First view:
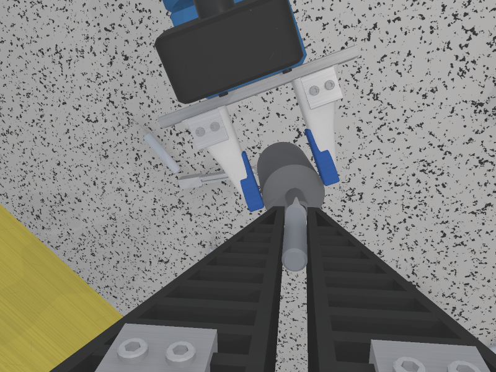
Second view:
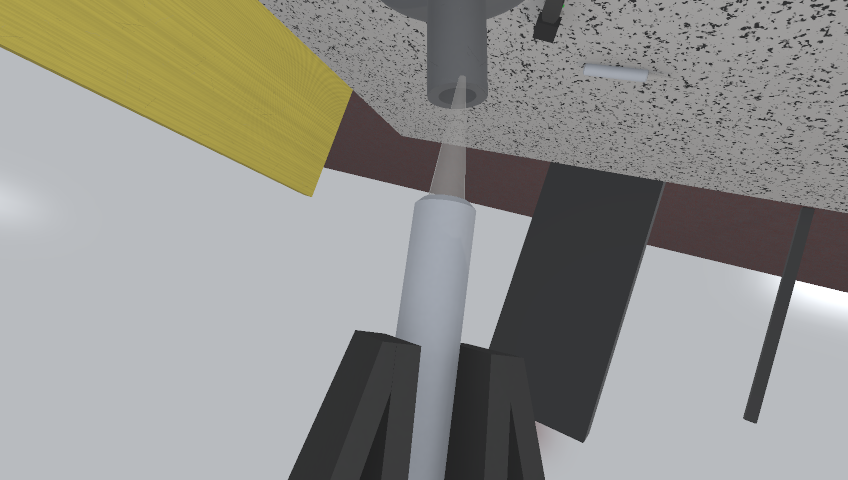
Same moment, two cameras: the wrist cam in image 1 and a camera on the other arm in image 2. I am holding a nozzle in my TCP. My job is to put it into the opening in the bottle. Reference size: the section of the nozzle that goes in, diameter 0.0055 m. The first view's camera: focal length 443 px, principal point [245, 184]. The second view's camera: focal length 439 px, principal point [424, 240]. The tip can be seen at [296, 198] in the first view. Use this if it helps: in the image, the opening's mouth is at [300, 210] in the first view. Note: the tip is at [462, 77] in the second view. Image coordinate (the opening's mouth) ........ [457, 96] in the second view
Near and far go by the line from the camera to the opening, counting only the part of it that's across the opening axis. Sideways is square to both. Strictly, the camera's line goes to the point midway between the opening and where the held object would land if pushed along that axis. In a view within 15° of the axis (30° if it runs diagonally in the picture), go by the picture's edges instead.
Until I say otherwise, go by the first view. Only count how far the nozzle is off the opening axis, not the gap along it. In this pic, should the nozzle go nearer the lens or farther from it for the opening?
Farther

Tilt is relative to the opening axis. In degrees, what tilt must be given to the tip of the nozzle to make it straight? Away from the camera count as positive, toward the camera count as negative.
-3°

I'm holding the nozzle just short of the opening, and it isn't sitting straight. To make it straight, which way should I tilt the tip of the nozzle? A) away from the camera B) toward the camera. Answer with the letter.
B

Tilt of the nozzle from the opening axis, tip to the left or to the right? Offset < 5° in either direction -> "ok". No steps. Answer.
Right

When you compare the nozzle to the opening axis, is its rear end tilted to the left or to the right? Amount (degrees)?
Left, 8°

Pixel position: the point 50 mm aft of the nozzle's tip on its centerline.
[295, 241]

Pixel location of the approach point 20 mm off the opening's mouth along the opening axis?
[306, 226]

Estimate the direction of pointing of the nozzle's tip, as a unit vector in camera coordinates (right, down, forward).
[0.12, -0.30, 0.95]

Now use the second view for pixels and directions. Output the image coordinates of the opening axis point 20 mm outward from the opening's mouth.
[458, 213]

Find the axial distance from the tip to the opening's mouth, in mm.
0 mm

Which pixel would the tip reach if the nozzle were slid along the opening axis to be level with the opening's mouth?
[462, 75]

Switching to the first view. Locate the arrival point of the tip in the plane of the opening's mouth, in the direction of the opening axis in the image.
[296, 197]

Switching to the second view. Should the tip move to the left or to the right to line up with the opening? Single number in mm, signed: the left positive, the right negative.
+1

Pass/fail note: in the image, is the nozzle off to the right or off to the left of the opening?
Off to the right

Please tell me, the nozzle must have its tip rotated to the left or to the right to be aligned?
To the left.

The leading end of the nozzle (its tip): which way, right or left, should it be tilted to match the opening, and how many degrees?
Left, 8°
